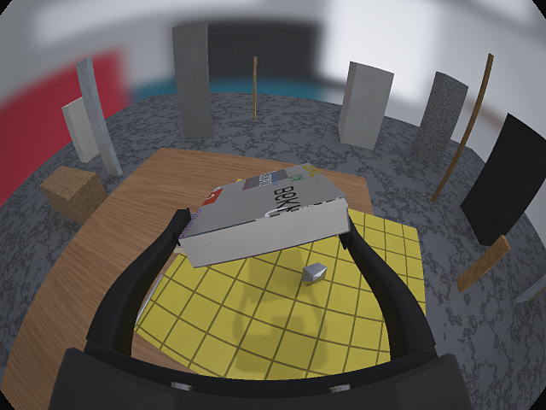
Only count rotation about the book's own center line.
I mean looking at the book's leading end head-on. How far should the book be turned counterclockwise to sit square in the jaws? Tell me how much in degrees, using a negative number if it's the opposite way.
17

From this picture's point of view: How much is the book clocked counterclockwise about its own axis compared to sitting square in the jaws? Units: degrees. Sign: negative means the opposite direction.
17

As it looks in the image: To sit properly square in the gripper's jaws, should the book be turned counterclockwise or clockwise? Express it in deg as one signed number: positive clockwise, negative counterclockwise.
17

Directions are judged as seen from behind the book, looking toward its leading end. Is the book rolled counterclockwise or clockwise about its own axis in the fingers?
Counterclockwise
